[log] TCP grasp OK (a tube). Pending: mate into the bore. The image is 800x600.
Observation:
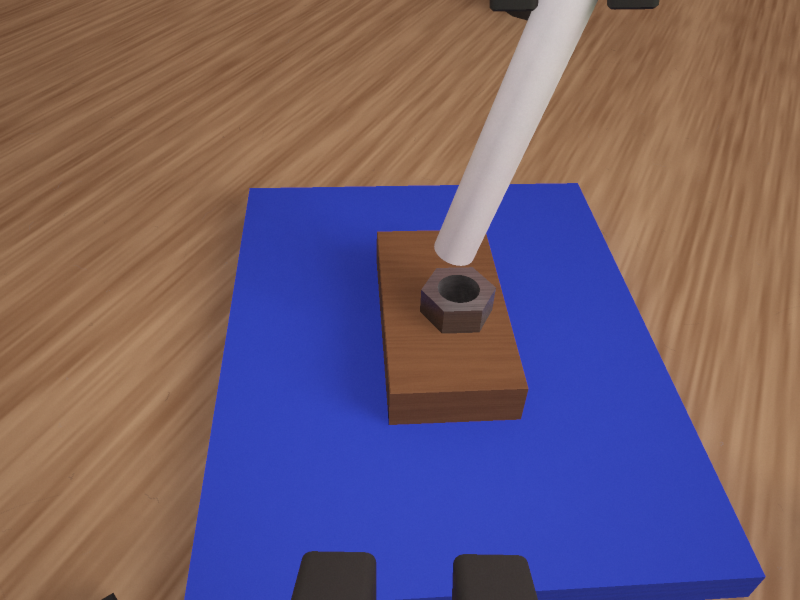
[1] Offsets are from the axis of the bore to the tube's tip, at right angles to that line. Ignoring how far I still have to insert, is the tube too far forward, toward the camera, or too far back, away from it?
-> It's too far back.

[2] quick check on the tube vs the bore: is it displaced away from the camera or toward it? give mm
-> away from the camera, 7 mm

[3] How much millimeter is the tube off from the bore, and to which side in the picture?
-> 3 mm to the left

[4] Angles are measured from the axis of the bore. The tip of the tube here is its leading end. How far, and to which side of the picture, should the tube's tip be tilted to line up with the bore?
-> 14° to the right

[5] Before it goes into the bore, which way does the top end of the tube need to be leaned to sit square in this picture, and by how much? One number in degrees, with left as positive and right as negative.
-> 14°
